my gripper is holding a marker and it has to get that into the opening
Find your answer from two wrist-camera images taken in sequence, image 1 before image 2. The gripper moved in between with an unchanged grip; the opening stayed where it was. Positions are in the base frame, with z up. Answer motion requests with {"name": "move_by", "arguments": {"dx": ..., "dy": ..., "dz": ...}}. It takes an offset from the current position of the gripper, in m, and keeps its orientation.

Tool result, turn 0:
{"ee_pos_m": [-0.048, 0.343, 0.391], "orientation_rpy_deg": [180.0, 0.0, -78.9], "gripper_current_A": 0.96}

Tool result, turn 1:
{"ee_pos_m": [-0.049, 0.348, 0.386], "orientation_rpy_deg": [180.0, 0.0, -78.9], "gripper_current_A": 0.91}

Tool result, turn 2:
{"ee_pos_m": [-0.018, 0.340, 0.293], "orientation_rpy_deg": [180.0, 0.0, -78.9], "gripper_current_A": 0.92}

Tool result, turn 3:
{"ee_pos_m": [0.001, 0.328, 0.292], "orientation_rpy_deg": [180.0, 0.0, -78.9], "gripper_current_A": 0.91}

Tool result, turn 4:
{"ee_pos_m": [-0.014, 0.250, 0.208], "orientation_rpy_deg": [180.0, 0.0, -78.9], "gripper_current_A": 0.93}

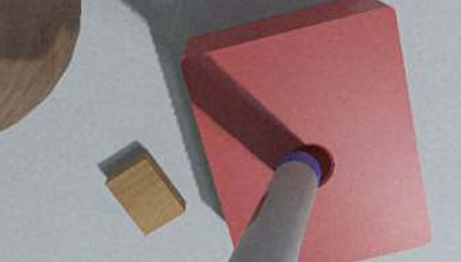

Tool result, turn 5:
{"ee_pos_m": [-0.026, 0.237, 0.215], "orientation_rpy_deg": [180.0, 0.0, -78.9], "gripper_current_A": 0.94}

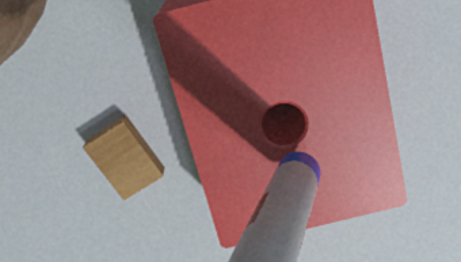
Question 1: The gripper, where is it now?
[-0.026, 0.237, 0.215]

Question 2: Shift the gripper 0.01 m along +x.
{"name": "move_by", "arguments": {"dx": 0.010, "dy": 0.000, "dz": 0.000}}
